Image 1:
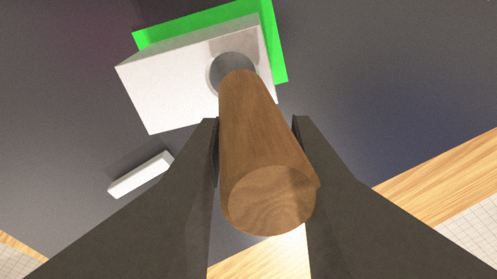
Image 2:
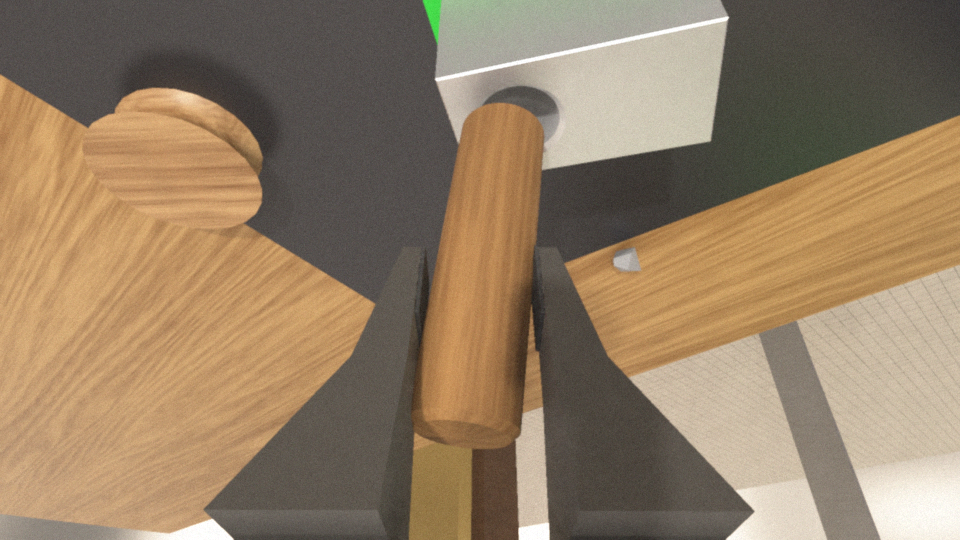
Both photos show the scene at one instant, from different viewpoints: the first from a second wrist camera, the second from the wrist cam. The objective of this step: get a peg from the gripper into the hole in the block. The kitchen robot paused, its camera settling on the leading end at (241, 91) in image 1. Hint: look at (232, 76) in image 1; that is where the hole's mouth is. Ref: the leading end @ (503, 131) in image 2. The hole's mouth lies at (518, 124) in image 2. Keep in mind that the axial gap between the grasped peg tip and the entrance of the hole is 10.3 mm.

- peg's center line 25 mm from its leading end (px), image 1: (245, 106)
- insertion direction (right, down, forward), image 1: [0.02, -0.50, 0.87]
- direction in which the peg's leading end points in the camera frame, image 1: [-0.10, -0.44, 0.89]
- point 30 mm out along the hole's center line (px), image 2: (522, 187)
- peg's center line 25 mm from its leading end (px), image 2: (495, 189)
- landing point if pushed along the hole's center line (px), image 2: (502, 111)
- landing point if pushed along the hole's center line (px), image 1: (242, 85)
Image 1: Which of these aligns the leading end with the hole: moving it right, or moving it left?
left
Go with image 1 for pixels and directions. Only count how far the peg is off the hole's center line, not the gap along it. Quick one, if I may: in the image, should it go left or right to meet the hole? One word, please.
left
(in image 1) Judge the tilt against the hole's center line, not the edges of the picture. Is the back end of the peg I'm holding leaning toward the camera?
Yes.
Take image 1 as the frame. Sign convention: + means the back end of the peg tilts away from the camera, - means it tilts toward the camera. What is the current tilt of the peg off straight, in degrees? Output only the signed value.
-5
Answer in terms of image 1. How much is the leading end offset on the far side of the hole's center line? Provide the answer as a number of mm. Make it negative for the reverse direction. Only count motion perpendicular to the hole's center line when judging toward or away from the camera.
5
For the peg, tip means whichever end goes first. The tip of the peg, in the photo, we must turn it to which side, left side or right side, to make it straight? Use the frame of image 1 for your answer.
right
